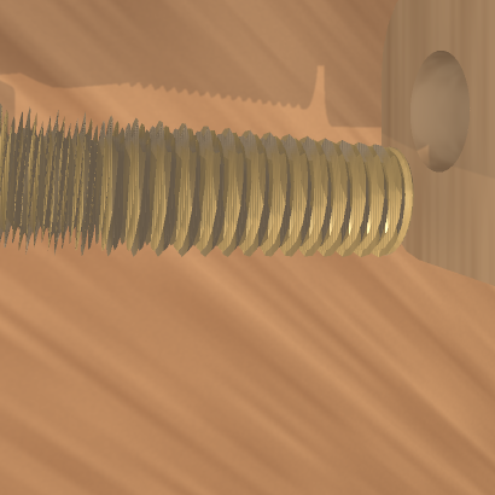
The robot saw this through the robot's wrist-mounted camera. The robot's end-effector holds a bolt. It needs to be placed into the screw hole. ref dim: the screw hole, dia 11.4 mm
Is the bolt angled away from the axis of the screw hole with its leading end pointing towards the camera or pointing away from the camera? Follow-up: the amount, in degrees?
1° away

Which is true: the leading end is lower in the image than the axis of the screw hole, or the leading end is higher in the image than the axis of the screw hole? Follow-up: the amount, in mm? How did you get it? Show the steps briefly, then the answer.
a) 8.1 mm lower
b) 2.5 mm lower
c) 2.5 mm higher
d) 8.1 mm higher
Leading end at (389, 200), screw hole at (437, 111)
Gap along the axis ≈ 5.1 mm
Pushed straight in, it lands at (439, 197)
Its miss has a component of 86.5 px down in the image
Scale that way ≈ 10.66 px/mm
Offset = 86.5 / 10.66 = 8.1 mm
Answer: a

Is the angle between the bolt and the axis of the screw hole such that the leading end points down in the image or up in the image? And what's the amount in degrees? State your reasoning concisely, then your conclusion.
Leading end at (389, 200)
20 mm back along its center line: (140, 186)
If it were straight, that would be at (138, 215)
The difference has a component of 28.3 px up in the image
At about 13.77 px/mm, that's 28.3 / 13.77 = 2.1 mm
Its back end leans asin(2.1 / 20) = 6° that way, so its leading end points down in the image
Answer: 6° down
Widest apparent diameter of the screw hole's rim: 121 px
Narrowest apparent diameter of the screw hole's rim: 59 px
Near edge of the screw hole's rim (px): (469, 107)
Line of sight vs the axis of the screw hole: 61°
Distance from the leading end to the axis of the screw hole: 8.1 mm
